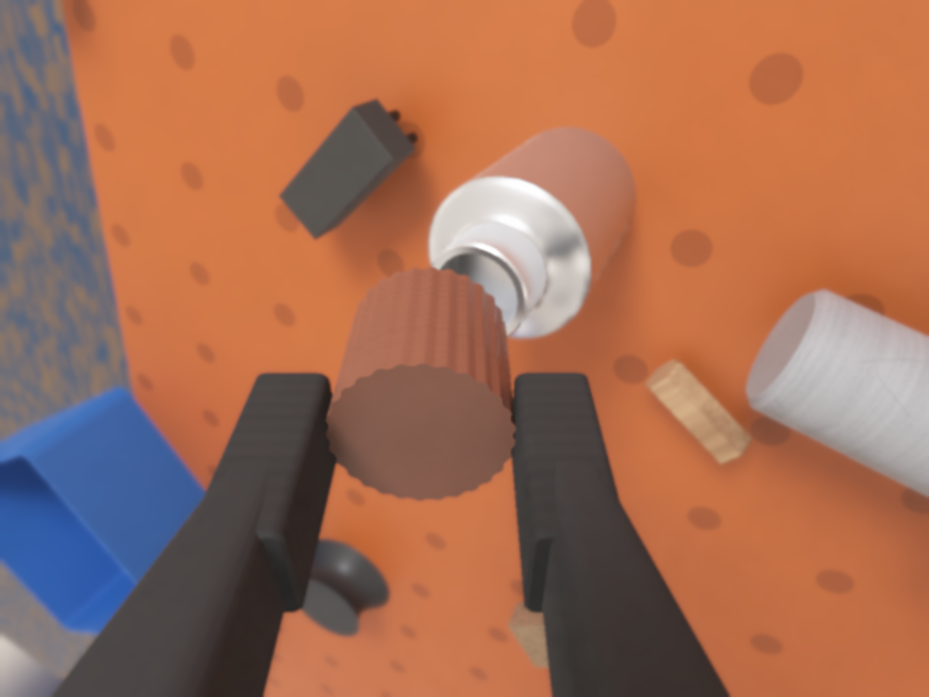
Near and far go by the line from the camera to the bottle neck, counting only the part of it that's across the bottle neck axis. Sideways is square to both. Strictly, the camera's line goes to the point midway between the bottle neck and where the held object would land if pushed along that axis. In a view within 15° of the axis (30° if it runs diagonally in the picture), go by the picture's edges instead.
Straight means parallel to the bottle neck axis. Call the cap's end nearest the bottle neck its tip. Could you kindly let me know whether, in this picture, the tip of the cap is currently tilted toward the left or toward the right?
The tip is tilted toward the left.
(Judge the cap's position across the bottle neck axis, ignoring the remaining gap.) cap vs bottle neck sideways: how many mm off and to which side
1.1 mm, left
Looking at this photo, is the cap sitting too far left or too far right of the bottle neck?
It's sitting too far left.
